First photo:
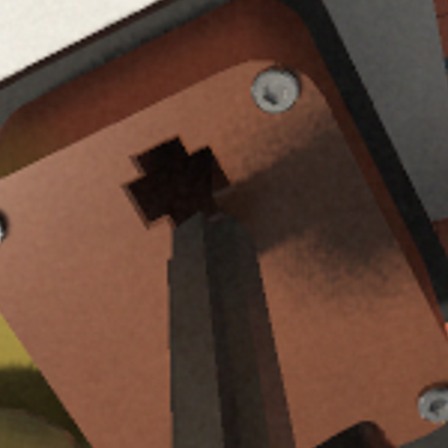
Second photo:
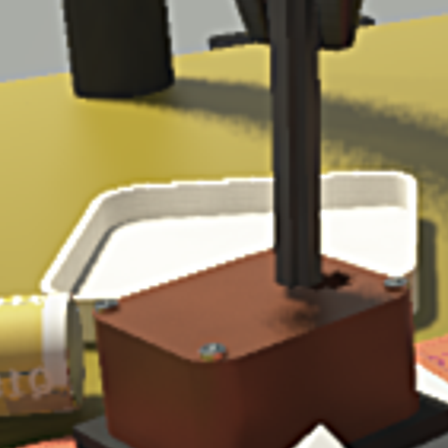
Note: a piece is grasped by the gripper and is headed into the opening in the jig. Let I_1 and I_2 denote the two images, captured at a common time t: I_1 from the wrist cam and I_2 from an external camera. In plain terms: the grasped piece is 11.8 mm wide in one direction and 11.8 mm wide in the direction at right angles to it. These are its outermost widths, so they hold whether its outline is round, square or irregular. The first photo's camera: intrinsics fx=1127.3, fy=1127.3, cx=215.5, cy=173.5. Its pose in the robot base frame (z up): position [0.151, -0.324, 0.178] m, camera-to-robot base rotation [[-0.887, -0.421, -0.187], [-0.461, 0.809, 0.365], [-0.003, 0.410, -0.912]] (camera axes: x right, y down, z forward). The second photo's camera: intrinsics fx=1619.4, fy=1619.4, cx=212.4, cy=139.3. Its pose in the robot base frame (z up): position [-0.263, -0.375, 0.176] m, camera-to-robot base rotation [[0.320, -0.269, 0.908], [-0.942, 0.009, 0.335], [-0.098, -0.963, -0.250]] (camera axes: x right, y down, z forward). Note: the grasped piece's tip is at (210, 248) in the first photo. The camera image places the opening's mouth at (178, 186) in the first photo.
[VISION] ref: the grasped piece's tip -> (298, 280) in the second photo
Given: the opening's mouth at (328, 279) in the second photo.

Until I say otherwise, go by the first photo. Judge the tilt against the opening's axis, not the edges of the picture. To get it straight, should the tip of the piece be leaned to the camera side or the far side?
Lean it 4° to the camera side.

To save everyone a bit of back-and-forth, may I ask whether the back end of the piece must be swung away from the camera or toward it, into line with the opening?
Away

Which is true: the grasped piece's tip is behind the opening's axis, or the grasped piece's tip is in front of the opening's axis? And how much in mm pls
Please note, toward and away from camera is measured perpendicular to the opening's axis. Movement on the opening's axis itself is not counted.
Behind, 8.5 mm

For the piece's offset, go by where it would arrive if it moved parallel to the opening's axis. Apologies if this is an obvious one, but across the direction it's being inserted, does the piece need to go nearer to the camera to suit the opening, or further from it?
nearer

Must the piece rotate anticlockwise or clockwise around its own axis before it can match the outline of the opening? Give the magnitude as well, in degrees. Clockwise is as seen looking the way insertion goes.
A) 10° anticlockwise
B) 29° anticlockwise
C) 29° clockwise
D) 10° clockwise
D

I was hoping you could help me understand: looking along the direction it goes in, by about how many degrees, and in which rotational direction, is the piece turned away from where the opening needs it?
10° counterclockwise

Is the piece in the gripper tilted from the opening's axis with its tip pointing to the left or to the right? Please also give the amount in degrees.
Left, 3°

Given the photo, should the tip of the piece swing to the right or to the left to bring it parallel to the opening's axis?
Right

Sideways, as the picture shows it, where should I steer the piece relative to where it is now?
Further left

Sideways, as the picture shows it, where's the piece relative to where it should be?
Too far right
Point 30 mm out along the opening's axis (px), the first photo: (170, 292)
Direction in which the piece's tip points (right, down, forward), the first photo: [-0.05, -0.35, 0.93]
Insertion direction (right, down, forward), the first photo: [0.00, -0.41, 0.91]
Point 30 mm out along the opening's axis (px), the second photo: (318, 170)
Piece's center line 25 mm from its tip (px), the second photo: (296, 189)
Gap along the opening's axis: 2.5 mm
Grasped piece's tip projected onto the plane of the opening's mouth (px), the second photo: (299, 289)
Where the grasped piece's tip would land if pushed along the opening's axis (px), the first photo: (210, 240)

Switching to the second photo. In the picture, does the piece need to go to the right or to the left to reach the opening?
It needs to go to the right.

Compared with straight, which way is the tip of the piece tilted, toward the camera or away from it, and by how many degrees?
Away from the camera, 2°

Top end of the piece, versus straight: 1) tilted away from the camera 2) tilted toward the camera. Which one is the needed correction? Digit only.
1
